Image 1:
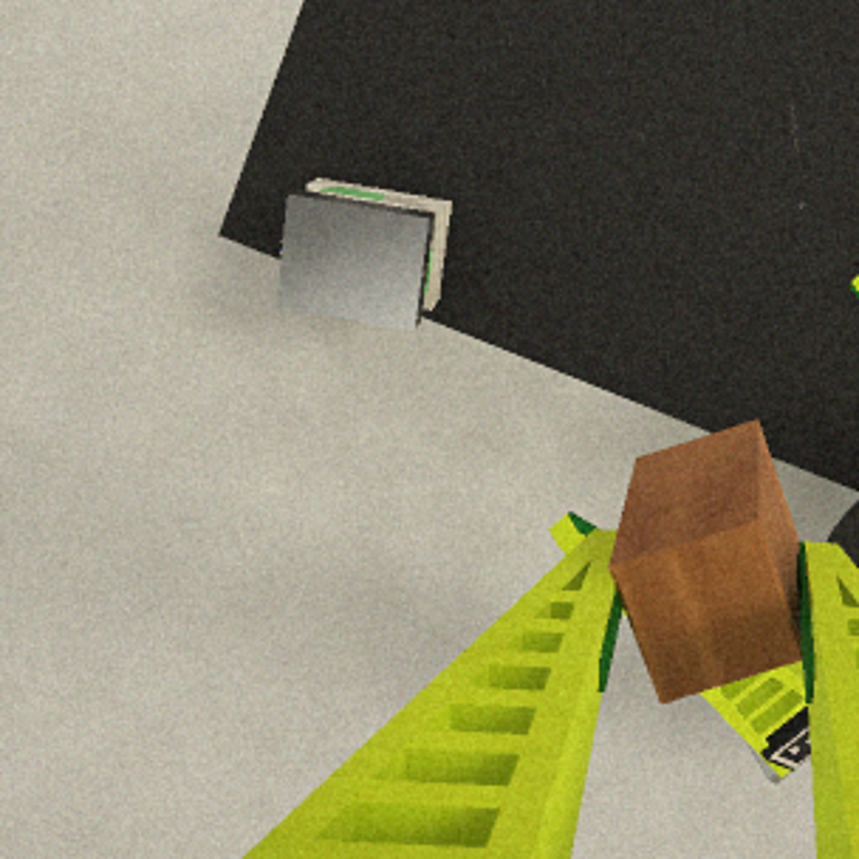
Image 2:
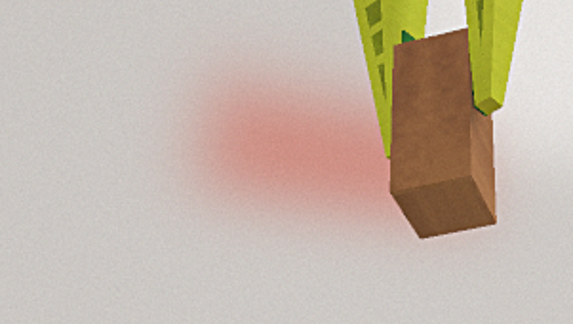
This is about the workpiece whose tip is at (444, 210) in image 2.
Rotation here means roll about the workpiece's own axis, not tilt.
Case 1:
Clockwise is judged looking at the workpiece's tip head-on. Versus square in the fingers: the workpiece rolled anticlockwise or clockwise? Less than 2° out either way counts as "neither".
Clockwise

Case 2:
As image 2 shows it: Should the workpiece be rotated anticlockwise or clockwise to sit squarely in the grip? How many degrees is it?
22° anticlockwise

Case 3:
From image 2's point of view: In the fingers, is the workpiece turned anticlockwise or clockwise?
Clockwise

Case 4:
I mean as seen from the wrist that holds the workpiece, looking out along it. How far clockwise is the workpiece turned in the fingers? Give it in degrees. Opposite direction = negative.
-22
